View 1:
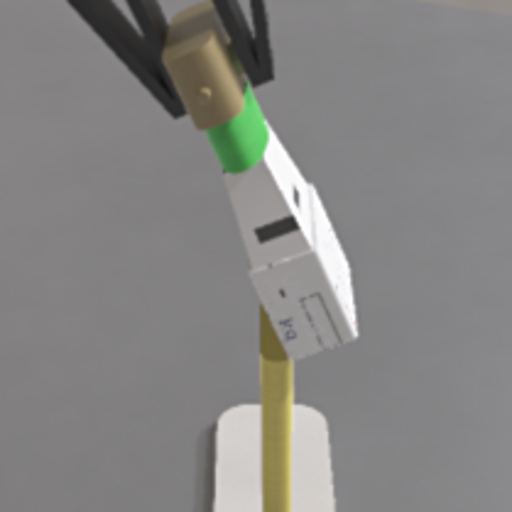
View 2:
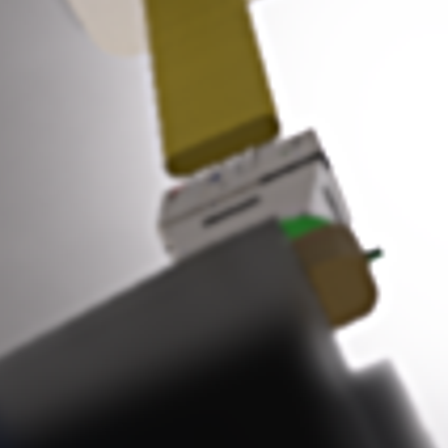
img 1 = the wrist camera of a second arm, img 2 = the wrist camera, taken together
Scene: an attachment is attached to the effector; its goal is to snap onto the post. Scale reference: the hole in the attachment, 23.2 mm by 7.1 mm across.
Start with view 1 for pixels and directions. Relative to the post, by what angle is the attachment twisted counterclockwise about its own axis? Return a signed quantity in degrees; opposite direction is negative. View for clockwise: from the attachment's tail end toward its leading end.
0.0

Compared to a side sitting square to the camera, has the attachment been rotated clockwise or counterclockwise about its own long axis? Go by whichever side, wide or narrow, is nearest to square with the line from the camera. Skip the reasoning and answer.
clockwise

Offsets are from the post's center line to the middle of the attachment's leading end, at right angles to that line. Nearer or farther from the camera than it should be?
farther

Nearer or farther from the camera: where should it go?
nearer

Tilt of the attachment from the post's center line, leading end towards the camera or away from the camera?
towards

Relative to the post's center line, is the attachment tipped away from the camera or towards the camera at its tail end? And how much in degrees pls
away, 2.2°

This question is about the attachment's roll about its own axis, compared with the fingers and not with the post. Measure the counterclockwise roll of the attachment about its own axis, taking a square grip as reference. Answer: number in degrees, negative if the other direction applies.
0.0

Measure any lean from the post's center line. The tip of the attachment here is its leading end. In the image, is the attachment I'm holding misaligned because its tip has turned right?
Yes
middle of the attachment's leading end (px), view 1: [320, 311]
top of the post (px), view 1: [275, 329]
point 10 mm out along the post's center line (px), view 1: [275, 285]
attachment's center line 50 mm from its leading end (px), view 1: [216, 84]
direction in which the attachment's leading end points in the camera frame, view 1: [0.41, 0.83, 0.37]
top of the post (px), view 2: [223, 147]
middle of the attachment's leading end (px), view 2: [253, 191]
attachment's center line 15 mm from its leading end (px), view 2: [255, 216]
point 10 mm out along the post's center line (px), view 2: [230, 182]
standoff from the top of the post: 0.0032 m
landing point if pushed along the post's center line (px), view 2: [250, 180]
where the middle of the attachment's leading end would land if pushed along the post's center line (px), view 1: [320, 325]
